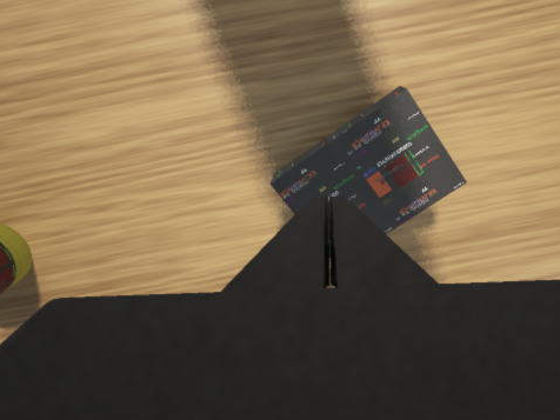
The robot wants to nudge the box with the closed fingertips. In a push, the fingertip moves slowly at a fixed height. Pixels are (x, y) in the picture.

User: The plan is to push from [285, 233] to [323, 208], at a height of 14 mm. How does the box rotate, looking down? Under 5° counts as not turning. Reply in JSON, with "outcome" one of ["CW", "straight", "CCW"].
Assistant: {"outcome": "straight"}
